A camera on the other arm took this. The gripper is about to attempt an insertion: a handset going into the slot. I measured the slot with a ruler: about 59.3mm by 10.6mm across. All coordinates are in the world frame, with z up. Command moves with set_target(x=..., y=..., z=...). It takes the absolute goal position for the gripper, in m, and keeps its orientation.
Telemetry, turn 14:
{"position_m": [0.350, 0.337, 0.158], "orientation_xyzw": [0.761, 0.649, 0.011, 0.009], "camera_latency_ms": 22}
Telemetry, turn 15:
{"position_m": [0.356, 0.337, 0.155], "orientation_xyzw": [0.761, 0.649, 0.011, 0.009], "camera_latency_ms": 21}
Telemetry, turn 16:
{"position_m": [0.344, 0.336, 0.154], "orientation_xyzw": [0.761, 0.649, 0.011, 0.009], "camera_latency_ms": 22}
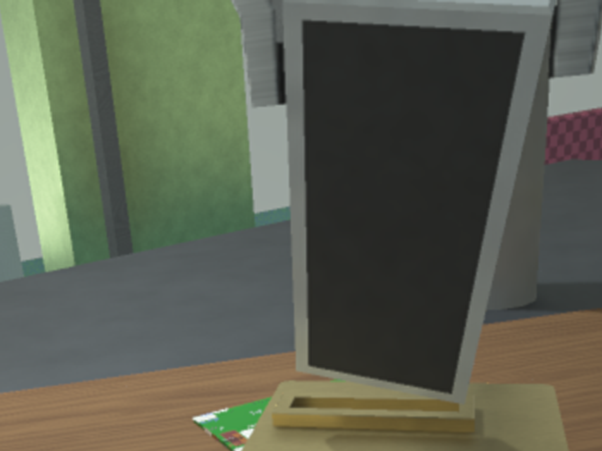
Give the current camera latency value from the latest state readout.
22 ms

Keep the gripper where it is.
set_target(x=0.344, y=0.336, z=0.154)

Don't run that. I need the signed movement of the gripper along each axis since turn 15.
[-0.012, -0.001, -0.001]
